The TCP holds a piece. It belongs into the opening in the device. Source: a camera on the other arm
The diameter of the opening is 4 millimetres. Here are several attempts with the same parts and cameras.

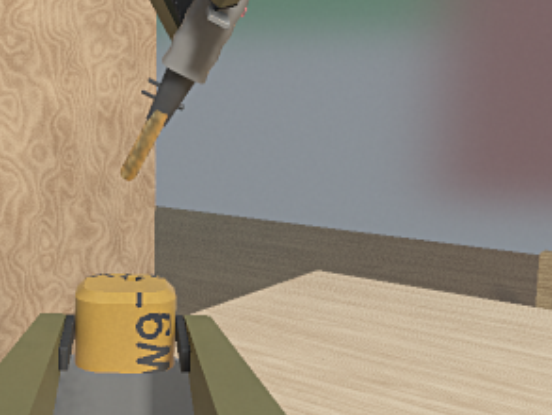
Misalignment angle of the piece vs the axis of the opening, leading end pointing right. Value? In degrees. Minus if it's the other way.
-25
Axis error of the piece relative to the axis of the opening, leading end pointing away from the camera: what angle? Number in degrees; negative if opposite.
19
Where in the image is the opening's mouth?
(132, 278)
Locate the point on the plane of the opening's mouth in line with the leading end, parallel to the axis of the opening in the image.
(124, 281)

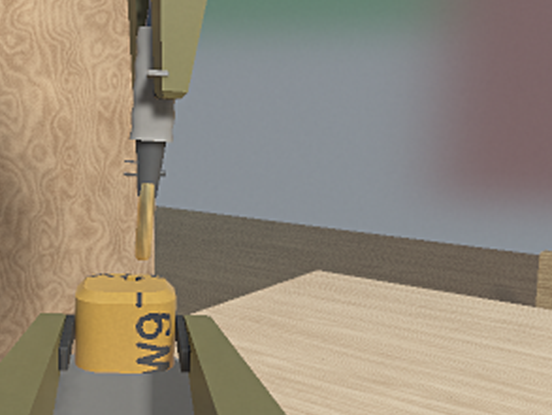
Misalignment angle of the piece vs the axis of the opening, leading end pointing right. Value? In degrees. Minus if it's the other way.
-3
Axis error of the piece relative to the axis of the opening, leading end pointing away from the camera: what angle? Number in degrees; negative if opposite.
-3
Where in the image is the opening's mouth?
(132, 278)
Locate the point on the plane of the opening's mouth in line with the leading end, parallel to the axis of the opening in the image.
(142, 278)

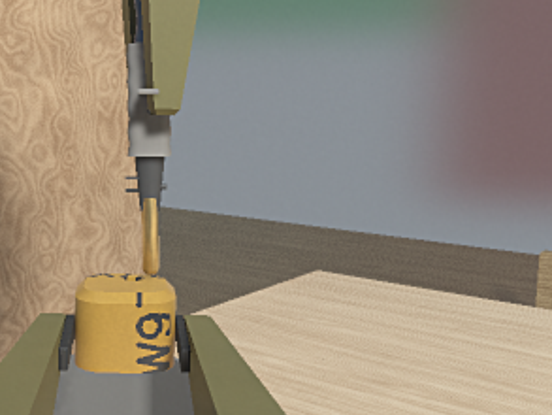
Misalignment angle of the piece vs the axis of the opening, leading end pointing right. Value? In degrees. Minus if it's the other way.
1
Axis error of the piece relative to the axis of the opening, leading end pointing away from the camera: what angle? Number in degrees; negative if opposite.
-1
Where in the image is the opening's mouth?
(132, 278)
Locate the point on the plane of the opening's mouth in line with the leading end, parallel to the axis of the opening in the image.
(150, 277)
